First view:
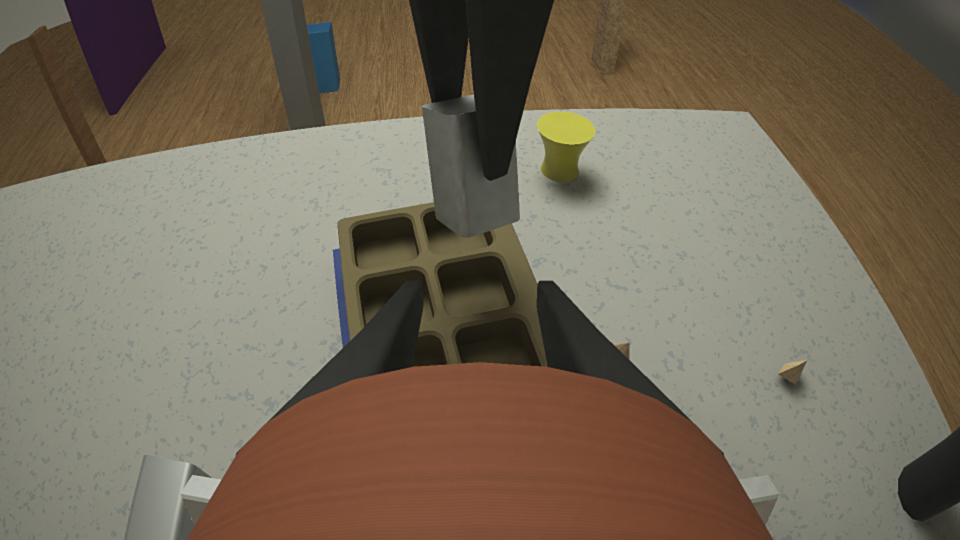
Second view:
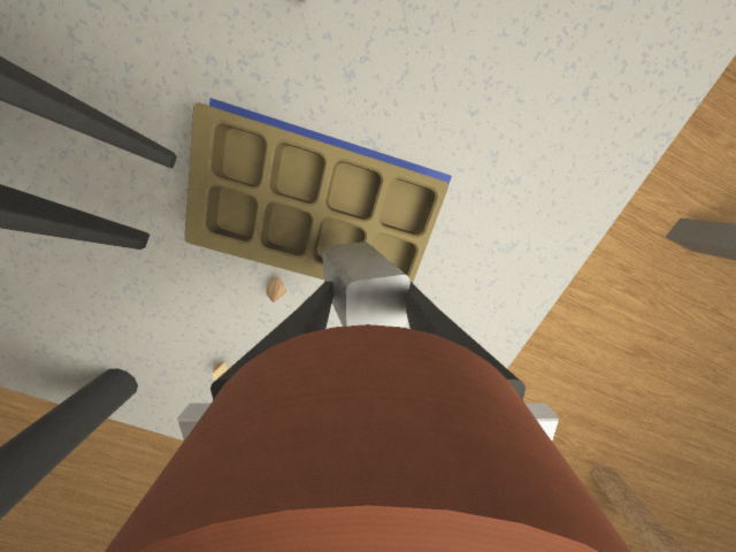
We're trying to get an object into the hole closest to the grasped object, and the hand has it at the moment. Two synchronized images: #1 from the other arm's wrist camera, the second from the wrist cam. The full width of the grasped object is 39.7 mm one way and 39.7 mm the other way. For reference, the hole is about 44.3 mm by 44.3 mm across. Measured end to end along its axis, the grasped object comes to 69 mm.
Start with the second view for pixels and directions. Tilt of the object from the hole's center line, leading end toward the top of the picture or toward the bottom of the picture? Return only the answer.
Up
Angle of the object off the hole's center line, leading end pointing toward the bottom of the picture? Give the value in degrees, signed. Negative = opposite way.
-5.1
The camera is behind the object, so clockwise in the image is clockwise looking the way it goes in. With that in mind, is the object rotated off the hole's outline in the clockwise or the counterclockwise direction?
It's rotated off in the counterclockwise direction.
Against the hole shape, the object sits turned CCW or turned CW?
CCW
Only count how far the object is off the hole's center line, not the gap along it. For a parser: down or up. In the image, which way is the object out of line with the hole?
down
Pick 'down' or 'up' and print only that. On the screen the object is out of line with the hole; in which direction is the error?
down
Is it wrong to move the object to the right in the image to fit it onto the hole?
Yes
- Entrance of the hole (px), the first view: (475, 283)
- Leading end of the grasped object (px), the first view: (477, 217)
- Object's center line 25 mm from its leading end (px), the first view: (473, 178)
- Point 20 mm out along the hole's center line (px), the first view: (475, 262)
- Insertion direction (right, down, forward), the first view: [-0.02, 0.64, 0.77]
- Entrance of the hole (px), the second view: (338, 245)
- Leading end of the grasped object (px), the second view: (347, 266)
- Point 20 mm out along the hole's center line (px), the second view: (336, 250)
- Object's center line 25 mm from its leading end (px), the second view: (356, 278)
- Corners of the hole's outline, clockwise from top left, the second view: (321, 216), (366, 230), (354, 272), (311, 260)
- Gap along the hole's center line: 44.7 mm
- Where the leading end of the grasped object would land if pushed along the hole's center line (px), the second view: (350, 253)
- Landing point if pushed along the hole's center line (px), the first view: (476, 266)
